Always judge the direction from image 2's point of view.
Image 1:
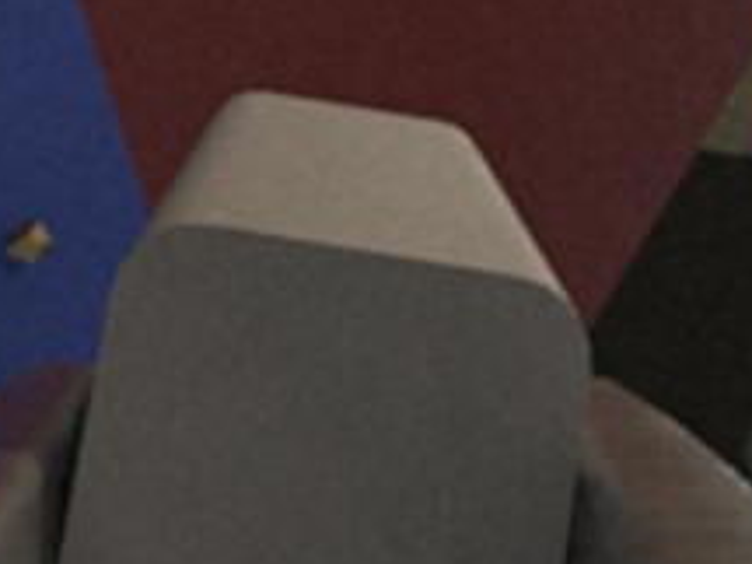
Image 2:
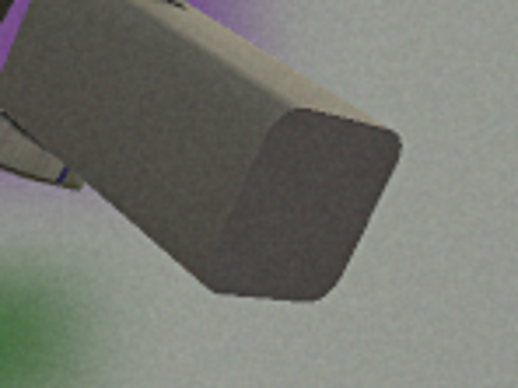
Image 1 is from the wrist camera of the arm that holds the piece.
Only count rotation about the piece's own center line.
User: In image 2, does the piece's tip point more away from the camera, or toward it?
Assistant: Toward
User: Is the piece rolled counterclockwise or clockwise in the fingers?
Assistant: Counterclockwise
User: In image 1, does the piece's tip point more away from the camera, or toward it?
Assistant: Away
